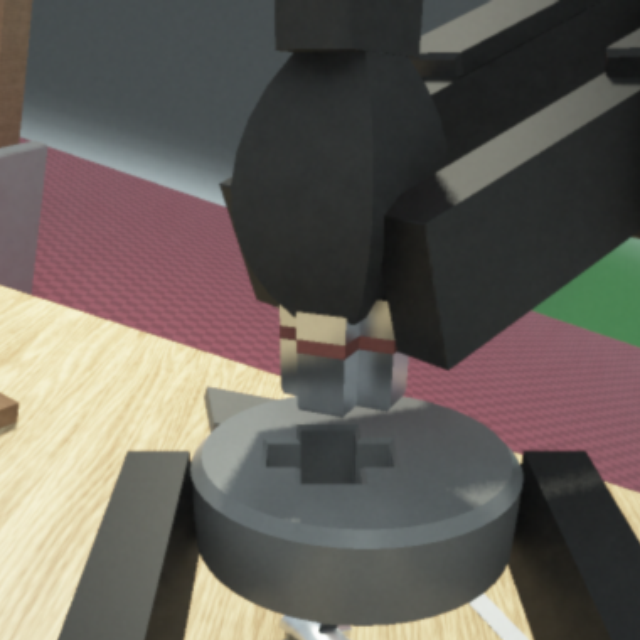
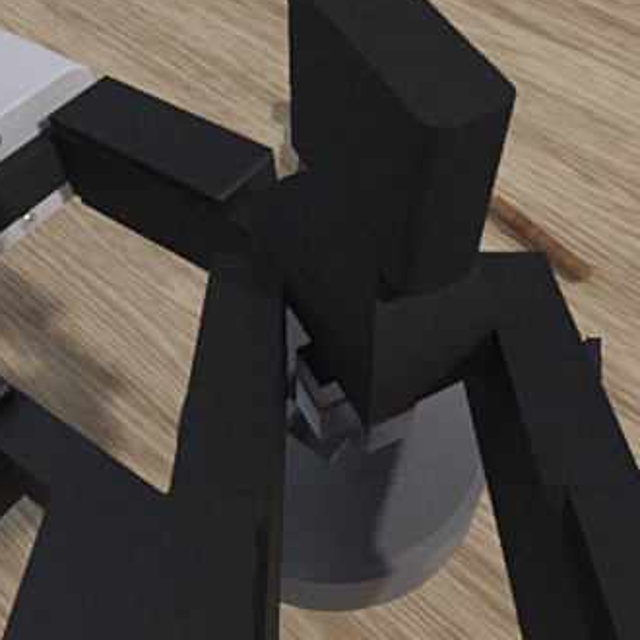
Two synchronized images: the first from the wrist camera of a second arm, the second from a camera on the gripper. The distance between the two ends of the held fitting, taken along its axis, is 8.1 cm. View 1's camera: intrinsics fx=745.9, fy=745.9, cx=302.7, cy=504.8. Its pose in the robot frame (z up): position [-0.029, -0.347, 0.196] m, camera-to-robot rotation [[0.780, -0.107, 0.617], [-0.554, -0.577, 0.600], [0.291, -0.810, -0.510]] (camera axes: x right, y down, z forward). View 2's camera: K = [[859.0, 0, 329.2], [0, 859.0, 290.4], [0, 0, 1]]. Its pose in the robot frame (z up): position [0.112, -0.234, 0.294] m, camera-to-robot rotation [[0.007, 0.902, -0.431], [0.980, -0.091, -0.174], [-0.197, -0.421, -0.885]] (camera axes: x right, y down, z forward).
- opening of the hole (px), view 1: (329, 452)
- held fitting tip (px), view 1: (343, 395)
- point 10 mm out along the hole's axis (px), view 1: (330, 401)
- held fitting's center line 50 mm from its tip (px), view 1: (352, 81)
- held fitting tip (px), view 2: (359, 400)
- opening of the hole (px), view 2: (342, 400)
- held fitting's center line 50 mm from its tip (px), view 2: (376, 216)
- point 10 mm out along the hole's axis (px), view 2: (343, 373)
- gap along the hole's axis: 9.0 mm
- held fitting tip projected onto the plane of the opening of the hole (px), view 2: (357, 424)
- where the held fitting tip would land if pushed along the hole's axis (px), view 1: (341, 439)
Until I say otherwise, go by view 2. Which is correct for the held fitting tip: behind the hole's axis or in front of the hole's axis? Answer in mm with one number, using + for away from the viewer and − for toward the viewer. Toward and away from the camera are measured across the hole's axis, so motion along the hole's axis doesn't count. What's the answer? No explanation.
-5.0
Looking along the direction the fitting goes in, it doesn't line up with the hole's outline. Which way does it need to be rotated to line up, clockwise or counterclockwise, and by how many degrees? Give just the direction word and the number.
counterclockwise 25
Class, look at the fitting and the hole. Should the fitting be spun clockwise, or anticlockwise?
anticlockwise
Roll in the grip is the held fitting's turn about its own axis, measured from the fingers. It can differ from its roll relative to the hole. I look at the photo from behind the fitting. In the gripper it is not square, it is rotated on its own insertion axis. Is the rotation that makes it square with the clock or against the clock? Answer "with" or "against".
with
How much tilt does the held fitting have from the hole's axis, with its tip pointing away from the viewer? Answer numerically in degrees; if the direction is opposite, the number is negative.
1
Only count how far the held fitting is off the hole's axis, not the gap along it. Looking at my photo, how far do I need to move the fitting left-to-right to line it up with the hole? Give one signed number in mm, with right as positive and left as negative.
-3.1 mm
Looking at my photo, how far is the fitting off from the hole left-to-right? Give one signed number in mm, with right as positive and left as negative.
+3.1 mm
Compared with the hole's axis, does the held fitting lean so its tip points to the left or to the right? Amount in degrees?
left, 1 deg
